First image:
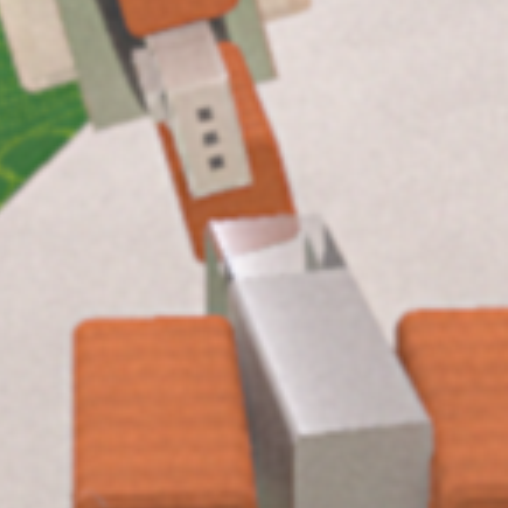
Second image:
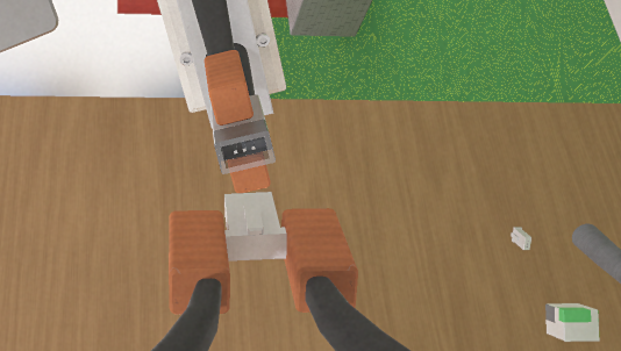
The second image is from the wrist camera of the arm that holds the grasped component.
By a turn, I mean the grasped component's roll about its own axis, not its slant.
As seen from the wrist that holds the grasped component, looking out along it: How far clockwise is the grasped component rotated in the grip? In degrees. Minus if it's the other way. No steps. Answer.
-2

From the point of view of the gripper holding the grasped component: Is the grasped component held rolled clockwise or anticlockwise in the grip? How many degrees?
2° anticlockwise

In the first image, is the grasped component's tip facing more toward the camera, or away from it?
toward
